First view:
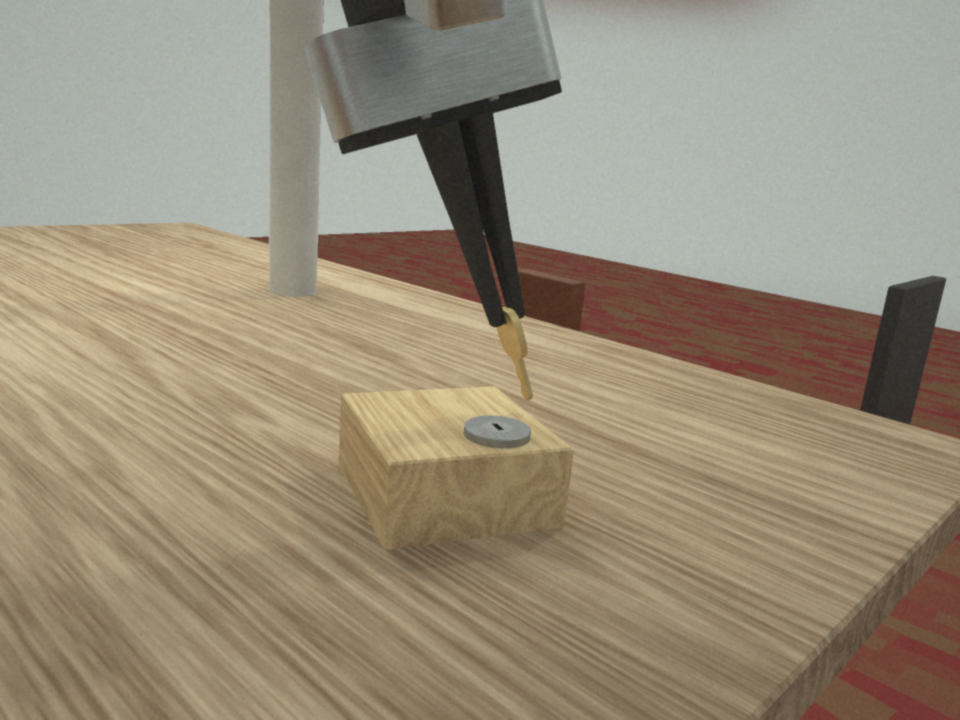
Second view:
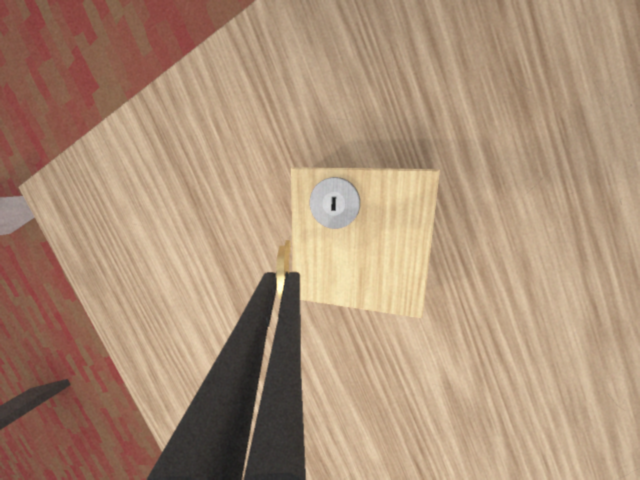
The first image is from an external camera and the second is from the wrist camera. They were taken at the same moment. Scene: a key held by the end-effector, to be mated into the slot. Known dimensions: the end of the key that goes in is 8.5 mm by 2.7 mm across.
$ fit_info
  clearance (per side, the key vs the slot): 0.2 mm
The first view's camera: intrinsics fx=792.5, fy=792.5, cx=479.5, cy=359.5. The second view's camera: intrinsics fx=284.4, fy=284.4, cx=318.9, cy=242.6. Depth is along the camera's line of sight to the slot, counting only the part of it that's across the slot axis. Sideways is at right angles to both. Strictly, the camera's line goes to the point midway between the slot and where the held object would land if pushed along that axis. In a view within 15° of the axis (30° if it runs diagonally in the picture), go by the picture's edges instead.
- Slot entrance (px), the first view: (497,426)
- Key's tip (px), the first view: (528,399)
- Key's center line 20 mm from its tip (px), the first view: (518,363)
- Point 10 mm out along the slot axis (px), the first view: (499,407)
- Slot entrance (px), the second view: (333,203)
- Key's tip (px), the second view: (288,244)
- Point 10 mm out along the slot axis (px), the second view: (329,205)
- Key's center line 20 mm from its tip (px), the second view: (286,257)
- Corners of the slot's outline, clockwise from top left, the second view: (331,196), (336,196), (335,211), (331,210)
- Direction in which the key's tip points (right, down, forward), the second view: [-0.02, -0.40, 0.92]
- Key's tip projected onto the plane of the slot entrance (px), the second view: (290,243)
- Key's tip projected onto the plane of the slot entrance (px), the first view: (528,403)

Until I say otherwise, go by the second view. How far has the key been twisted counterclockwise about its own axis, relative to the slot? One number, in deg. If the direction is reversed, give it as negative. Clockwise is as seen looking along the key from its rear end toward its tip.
0

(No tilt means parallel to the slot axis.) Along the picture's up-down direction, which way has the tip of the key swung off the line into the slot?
Upward

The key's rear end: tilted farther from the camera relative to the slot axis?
No

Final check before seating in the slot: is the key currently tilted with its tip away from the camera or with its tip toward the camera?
It is tilted with its tip 11° away from the camera.

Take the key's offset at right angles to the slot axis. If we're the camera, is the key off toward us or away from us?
away from us

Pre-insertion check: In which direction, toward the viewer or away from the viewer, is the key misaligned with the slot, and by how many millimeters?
Away from the viewer, 40 mm

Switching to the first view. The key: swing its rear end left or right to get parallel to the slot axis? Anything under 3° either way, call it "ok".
Right

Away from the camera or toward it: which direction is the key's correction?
Toward the camera.

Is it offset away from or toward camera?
Away
